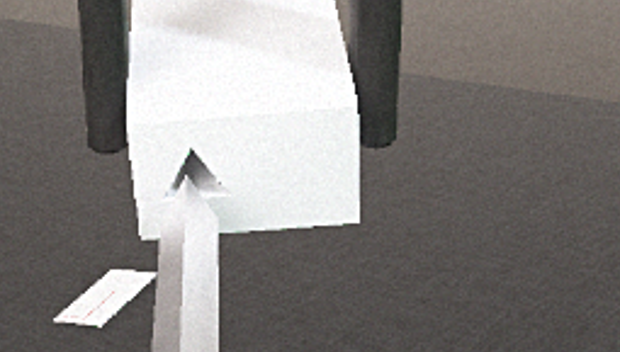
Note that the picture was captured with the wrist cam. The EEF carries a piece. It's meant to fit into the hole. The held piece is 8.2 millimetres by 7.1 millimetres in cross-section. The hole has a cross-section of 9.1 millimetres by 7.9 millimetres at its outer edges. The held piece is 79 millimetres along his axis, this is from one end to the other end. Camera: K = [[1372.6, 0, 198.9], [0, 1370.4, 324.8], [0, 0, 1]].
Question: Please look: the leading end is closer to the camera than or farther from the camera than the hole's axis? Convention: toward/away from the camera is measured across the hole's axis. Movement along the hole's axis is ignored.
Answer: Farther

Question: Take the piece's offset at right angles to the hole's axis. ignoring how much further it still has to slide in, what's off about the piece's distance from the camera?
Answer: it's too far

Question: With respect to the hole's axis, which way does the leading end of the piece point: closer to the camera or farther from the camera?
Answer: Farther

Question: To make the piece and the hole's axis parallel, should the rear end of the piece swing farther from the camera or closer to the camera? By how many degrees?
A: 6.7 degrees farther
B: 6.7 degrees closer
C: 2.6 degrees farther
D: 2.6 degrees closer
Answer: A

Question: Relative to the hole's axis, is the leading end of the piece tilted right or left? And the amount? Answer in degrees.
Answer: Right, 1.3 degrees

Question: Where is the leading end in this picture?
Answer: (188, 204)

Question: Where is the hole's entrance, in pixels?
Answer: (194, 181)

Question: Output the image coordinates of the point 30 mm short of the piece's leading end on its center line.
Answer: (185, 308)

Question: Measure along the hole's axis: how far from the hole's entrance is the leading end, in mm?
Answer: 3.7 mm

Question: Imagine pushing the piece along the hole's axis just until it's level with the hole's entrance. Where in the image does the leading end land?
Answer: (188, 191)

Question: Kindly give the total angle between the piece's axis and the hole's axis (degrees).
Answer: 6.8 degrees
